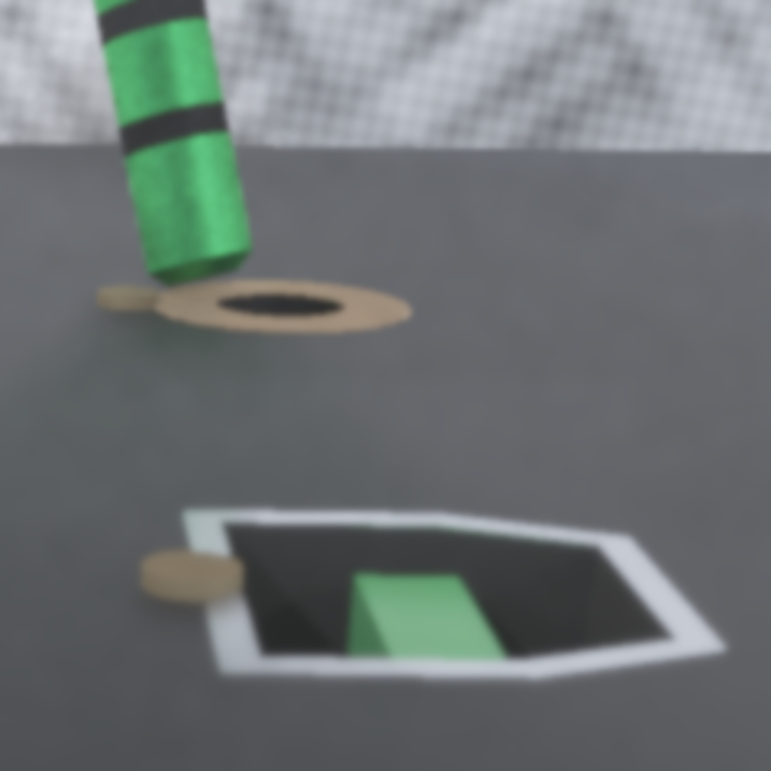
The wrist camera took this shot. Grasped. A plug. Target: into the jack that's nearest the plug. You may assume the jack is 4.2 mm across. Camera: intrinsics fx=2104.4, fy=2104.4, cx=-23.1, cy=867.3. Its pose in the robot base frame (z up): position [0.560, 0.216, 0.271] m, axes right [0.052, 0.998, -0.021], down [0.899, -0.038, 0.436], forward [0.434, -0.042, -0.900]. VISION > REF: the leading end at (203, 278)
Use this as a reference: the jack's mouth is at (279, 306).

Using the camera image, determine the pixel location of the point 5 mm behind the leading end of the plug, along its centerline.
(172, 122)
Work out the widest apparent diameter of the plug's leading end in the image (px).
75 px
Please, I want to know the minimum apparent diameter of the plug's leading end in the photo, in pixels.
4 px
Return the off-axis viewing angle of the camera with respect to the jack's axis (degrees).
79.3 deg
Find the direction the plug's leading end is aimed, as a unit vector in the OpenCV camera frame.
[0.22, 0.96, 0.19]
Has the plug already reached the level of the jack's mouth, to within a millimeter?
yes
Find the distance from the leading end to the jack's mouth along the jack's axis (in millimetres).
1 mm
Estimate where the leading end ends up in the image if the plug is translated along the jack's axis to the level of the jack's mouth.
(202, 295)
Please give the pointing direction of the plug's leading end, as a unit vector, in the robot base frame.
[0.96, 0.17, 0.24]
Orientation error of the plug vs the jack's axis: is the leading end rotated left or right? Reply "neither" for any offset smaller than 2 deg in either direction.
right
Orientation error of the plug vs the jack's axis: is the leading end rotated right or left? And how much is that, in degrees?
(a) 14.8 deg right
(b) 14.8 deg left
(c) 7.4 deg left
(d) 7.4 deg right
a
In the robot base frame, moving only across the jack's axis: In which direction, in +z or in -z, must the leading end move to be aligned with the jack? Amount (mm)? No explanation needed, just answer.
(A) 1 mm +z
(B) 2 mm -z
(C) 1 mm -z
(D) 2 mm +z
D
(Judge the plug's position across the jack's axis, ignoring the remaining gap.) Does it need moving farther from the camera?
No.
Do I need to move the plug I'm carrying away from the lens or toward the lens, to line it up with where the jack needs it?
I need to move it toward the lens.
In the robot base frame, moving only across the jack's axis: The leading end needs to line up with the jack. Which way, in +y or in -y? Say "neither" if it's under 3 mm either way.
neither
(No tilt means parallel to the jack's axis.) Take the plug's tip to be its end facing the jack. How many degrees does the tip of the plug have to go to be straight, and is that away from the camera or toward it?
12.7°, away from the camera
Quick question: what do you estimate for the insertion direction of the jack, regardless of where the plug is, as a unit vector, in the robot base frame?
[1.00, -0.06, 0.00]
